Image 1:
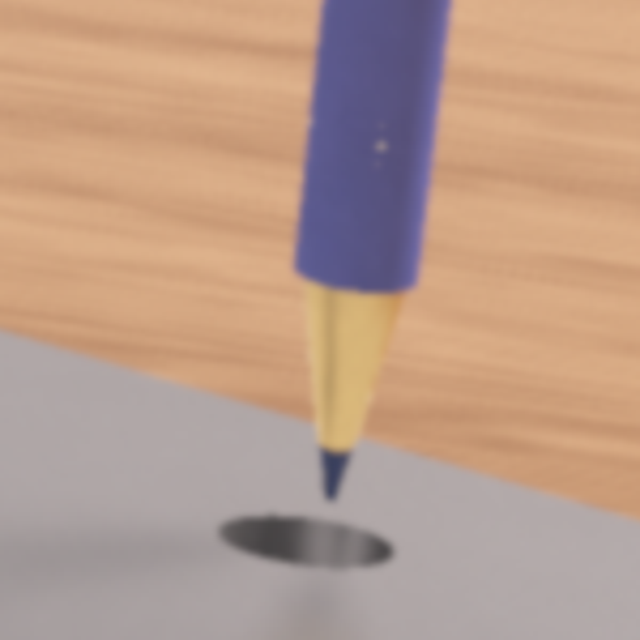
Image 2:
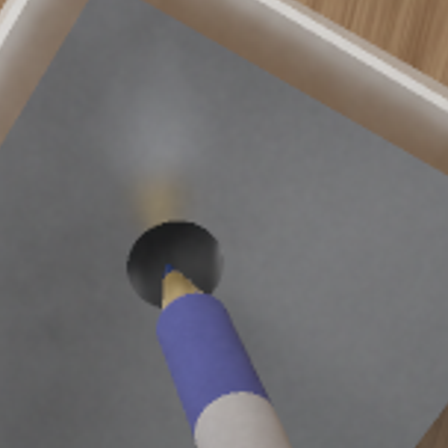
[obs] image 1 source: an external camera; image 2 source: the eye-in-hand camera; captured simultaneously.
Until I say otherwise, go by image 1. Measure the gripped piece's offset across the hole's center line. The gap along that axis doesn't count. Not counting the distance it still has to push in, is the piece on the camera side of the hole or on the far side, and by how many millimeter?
On the far side, 1 mm.

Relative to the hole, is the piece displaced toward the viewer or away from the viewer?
Away from the viewer

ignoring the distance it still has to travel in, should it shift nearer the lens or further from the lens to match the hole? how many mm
nearer the lens, 1 mm

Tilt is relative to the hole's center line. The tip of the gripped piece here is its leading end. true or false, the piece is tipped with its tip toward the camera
false

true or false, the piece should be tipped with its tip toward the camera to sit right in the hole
true

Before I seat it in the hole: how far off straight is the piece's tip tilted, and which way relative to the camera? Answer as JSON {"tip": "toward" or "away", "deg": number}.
{"tip": "away", "deg": 5}

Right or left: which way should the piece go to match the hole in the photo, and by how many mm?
Left, 1 mm
